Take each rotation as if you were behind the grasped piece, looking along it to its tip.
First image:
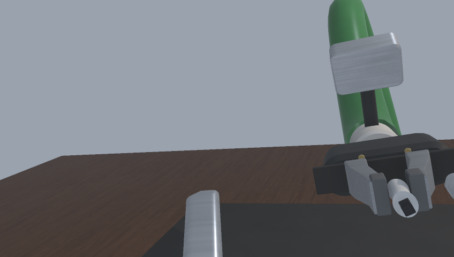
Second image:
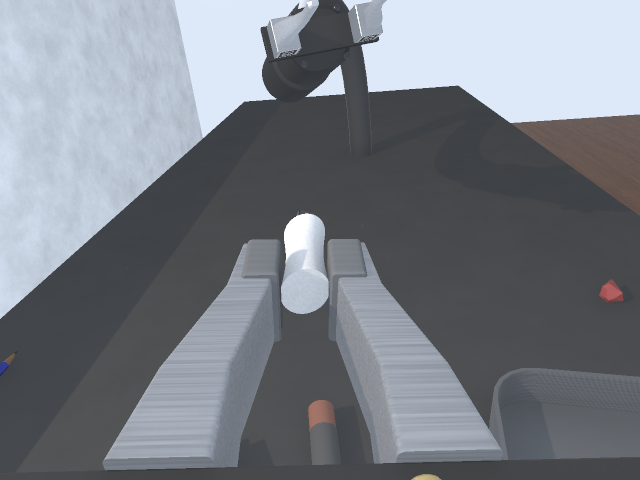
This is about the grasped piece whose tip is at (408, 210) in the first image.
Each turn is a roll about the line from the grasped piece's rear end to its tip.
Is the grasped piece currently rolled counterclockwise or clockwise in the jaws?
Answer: Clockwise
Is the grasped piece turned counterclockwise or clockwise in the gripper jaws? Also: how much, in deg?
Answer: 19° clockwise
